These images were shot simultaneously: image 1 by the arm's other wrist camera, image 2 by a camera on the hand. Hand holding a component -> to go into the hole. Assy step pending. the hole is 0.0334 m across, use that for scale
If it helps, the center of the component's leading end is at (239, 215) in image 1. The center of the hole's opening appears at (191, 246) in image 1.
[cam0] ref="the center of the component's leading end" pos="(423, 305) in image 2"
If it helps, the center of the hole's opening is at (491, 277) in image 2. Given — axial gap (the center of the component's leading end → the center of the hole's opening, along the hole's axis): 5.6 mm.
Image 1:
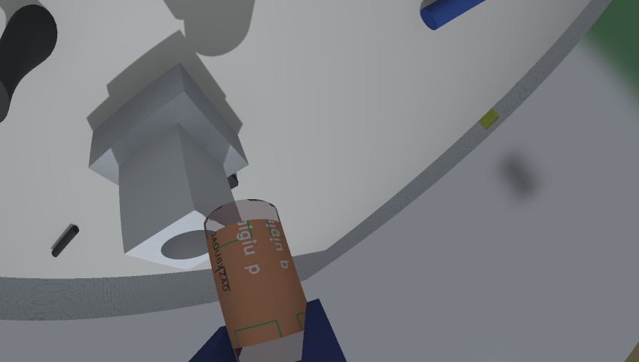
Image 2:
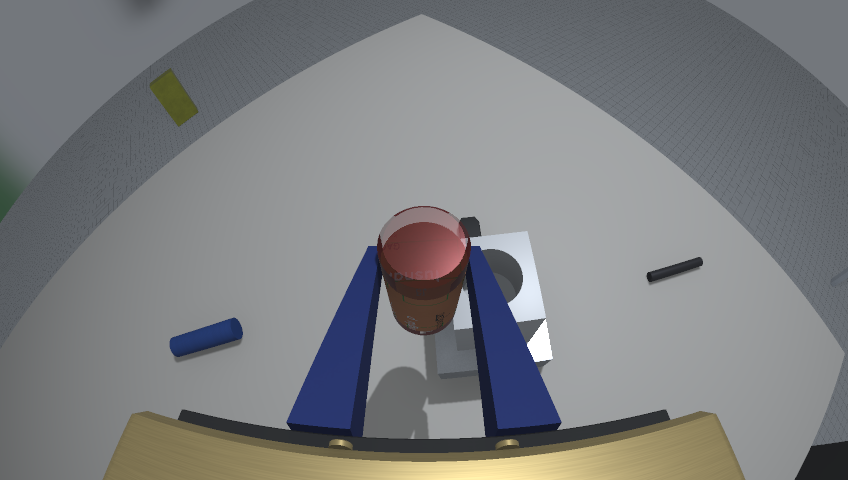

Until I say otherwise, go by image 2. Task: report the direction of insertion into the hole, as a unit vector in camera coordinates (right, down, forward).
[0.12, 0.49, 0.87]

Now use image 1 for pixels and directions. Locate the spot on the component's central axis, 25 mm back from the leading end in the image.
(254, 271)

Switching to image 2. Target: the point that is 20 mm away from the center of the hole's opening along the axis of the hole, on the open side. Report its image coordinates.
(494, 260)

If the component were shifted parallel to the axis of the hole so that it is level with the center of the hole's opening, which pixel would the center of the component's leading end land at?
(425, 308)

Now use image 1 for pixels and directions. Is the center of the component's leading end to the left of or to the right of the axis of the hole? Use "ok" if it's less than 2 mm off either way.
Right

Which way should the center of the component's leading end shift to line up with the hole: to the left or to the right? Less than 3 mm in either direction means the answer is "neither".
Left

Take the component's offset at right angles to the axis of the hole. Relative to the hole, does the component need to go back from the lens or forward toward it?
Back from the lens, 28.5 mm.

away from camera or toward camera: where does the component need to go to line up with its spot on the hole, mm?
away from camera, 28.5 mm

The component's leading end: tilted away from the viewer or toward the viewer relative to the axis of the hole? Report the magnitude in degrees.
3 deg toward

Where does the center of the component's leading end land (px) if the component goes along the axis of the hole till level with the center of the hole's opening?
(236, 204)

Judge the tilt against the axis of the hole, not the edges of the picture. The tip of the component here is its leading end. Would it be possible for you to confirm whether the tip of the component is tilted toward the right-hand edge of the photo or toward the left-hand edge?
It is tilted toward the right-hand edge.

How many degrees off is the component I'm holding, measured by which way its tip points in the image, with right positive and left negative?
6°

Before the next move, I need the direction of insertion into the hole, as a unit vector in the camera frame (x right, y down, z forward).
[-0.44, -0.78, 0.45]

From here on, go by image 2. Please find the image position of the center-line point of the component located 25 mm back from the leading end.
(423, 286)

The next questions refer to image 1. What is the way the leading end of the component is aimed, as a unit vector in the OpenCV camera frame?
[-0.33, -0.83, 0.45]

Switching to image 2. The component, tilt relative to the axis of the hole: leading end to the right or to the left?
Left
